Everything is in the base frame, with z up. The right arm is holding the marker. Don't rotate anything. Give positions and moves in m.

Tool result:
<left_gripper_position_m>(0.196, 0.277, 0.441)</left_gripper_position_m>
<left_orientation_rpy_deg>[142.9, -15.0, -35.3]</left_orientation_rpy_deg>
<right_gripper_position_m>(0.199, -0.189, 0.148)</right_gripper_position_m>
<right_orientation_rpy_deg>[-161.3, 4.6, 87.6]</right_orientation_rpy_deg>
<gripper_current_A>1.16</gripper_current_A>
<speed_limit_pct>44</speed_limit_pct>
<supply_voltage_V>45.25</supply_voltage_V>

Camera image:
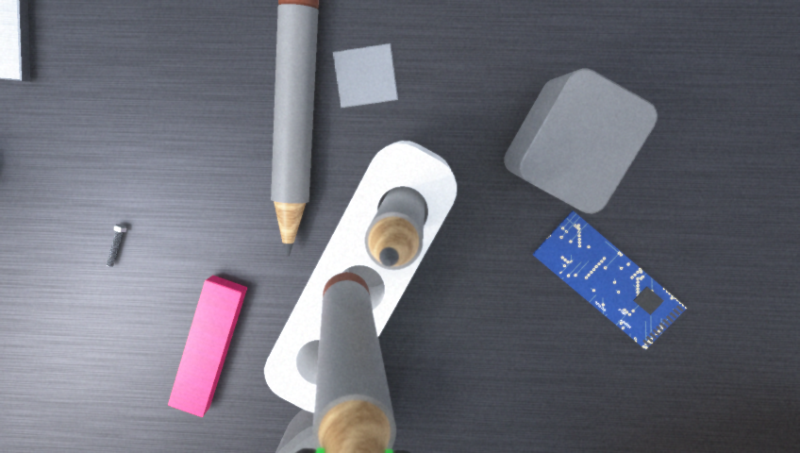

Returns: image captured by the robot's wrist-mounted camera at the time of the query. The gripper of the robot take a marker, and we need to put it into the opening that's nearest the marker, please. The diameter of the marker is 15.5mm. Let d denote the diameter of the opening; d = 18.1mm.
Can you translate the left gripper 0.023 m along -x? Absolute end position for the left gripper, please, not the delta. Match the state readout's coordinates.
(0.173, 0.277, 0.441)
